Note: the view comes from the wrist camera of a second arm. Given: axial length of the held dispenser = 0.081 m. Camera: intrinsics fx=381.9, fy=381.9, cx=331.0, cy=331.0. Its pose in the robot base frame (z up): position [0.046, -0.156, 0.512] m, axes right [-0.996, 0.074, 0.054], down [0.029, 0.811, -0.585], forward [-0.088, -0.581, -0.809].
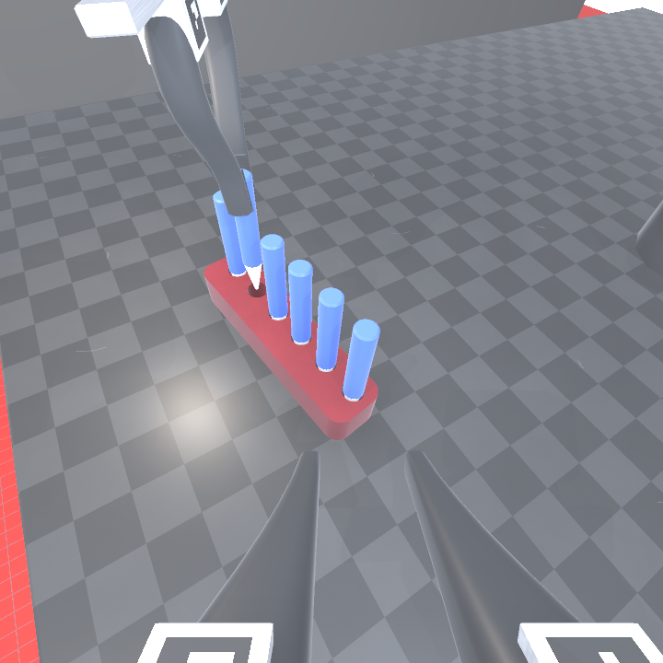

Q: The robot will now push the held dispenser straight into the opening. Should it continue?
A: Yes. It's lined up and straight, so guide it straight in.
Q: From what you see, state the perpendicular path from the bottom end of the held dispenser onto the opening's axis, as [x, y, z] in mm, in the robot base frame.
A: [-0.4, 0.6, 0.0]
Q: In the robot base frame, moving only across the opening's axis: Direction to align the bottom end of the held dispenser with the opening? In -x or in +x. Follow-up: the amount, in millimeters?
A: 0.4 mm -x
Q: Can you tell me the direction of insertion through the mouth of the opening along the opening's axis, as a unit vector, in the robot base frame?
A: [0.00, 0.00, -1.00]
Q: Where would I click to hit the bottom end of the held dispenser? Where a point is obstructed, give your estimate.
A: (256, 288)
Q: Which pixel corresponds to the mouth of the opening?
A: (257, 289)
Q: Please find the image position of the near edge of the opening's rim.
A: (258, 297)
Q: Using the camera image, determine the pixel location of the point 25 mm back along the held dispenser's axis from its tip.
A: (252, 260)
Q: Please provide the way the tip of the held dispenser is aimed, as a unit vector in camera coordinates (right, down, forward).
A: [-0.05, 0.58, 0.81]
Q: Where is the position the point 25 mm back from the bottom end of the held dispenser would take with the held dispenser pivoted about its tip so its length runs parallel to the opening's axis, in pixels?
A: (252, 260)
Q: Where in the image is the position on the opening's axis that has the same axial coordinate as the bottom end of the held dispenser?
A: (257, 288)
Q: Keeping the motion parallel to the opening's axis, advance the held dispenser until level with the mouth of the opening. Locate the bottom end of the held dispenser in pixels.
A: (257, 289)
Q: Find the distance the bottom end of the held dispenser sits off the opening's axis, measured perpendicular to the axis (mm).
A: 0.8
